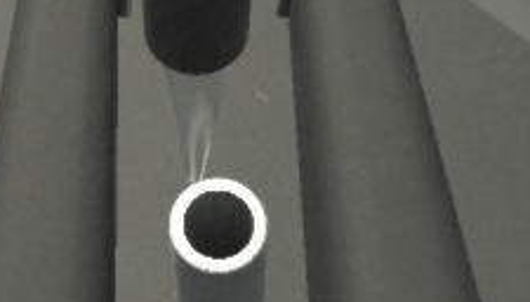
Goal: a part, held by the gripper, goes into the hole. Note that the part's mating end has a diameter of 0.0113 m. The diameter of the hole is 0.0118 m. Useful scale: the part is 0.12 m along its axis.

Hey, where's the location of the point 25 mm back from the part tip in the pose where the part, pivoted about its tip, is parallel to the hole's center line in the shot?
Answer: (191, 106)

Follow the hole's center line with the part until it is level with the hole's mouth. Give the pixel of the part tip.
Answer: (195, 184)

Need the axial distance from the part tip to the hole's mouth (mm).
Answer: 3

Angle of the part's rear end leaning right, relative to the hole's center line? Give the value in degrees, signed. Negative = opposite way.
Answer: 1

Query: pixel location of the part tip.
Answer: (195, 177)

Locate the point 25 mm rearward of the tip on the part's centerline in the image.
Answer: (195, 106)

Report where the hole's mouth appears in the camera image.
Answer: (218, 224)

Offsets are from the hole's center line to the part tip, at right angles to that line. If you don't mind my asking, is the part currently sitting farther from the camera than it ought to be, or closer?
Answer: farther

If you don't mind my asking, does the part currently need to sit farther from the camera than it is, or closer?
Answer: closer
